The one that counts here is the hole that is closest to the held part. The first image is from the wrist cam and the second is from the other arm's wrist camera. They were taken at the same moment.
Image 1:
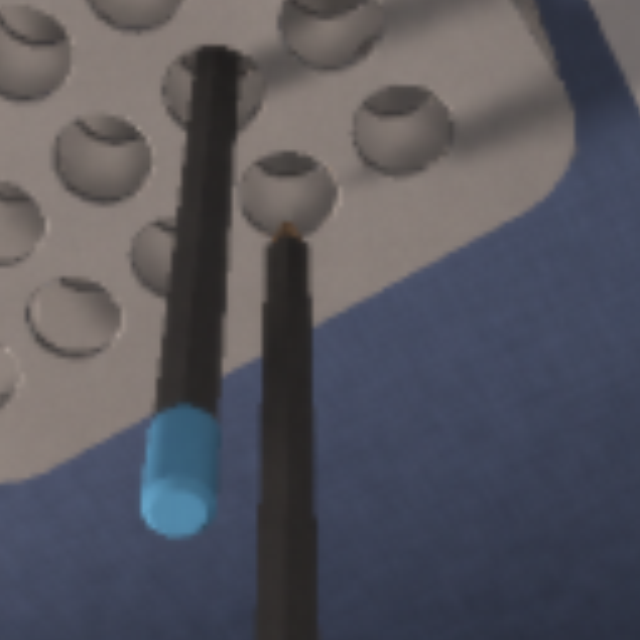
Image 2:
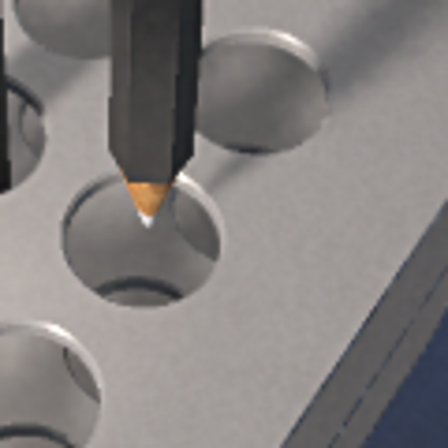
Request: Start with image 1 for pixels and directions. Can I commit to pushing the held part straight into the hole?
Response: Yes. It's lined up and straight, so guide it straight in.

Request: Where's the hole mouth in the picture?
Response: (289, 196)

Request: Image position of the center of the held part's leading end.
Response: (287, 218)

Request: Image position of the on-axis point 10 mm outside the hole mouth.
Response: (289, 227)

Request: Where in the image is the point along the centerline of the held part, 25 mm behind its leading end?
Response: (287, 301)

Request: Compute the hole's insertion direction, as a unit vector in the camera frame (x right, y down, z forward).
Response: [0.00, -0.52, 0.85]

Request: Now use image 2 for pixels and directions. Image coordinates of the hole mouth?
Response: (143, 234)

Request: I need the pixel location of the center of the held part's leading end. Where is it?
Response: (148, 222)

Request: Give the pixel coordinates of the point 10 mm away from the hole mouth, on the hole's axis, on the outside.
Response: (145, 178)

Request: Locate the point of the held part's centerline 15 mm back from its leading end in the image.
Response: (151, 132)

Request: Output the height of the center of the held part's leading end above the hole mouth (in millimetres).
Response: 4.7

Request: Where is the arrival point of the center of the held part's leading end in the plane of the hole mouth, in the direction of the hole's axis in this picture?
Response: (147, 247)

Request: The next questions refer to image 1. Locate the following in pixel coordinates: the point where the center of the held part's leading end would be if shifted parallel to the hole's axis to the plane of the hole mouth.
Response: (287, 204)
